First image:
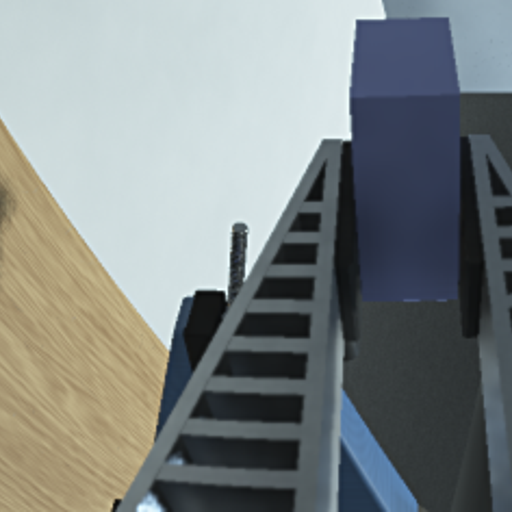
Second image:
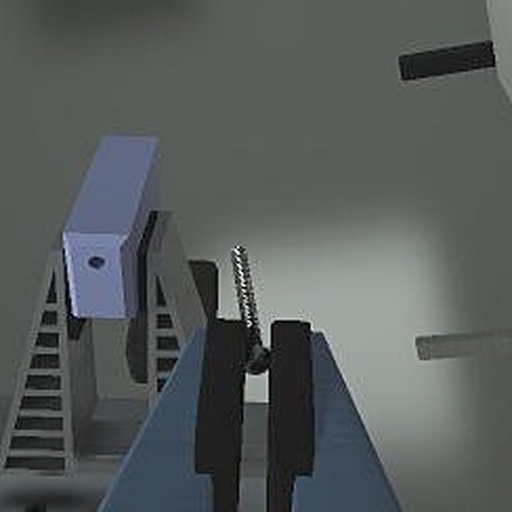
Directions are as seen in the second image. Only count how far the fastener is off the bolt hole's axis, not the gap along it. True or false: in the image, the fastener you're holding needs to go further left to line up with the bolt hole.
True
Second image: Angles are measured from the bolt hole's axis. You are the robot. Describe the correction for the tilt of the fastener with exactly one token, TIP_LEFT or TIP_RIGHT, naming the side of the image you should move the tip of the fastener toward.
TIP_RIGHT
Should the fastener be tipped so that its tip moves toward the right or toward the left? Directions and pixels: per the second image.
Its tip should move toward the right.
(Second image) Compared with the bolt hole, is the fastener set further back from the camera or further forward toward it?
Further forward
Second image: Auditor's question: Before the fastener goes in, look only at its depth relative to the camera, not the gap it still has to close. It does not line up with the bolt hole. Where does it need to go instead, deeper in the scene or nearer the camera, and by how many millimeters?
Deeper in the scene, 14.3 mm
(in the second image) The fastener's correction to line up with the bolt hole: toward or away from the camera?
Away
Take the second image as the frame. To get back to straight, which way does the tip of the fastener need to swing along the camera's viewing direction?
Toward the camera
